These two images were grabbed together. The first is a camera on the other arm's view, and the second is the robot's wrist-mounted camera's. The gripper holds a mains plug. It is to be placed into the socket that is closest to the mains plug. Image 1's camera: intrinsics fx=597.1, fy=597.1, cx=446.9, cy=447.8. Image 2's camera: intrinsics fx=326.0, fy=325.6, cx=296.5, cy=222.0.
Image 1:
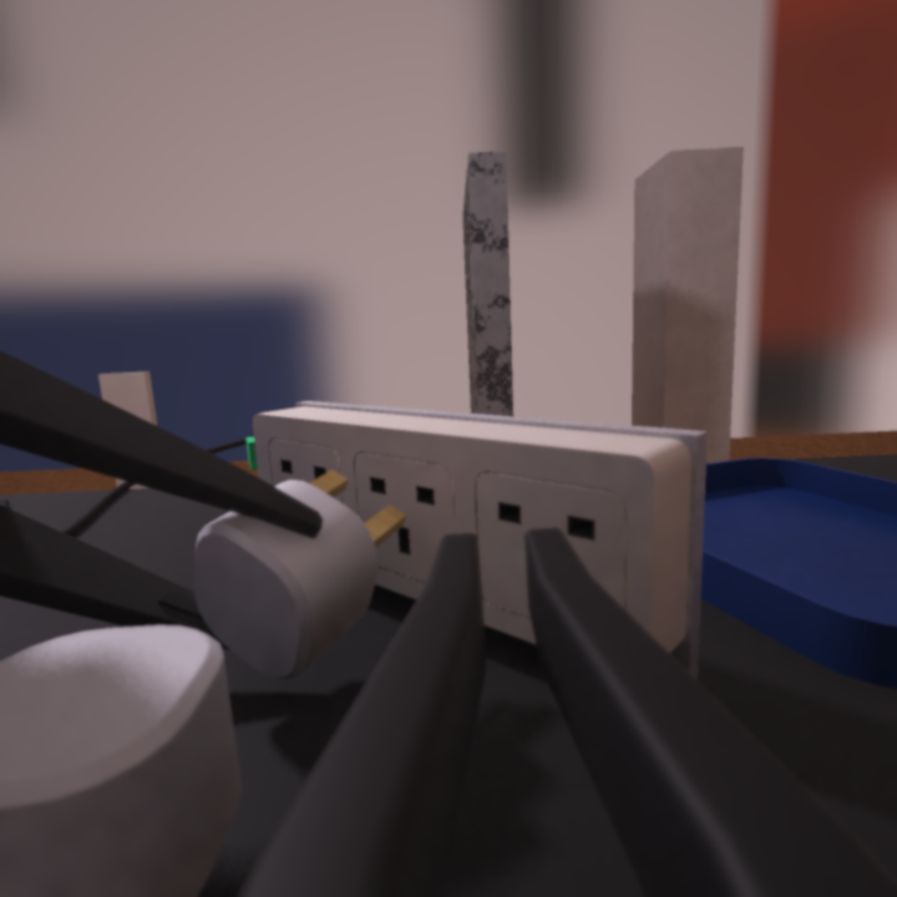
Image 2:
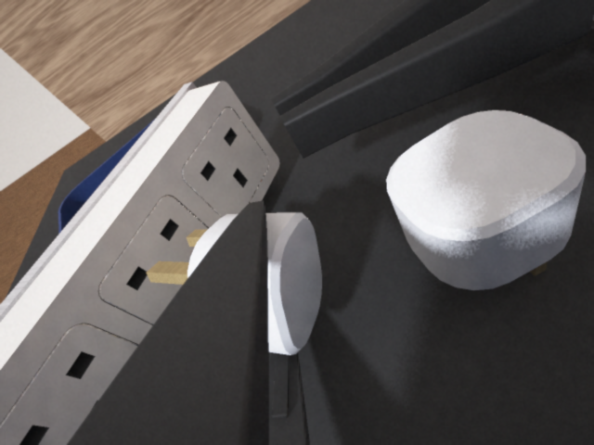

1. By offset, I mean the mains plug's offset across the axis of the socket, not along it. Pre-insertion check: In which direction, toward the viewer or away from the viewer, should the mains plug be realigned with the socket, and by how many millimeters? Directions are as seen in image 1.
Toward the viewer, 2 mm
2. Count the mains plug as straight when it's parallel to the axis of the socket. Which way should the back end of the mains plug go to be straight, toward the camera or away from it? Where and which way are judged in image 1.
Away from the camera, by 6°.
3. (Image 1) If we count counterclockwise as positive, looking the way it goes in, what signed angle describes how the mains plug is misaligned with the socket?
-27°
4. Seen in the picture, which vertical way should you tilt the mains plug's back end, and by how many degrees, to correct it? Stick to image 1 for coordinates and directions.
Up, 13°
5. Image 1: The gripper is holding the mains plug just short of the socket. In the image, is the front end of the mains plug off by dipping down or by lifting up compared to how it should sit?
up
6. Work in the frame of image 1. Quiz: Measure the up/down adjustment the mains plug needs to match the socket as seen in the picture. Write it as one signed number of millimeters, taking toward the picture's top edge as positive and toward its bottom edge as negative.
-4 mm
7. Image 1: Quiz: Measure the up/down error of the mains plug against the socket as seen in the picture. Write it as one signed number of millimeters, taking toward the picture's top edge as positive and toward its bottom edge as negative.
+4 mm
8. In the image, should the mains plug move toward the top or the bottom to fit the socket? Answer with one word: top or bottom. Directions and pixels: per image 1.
bottom
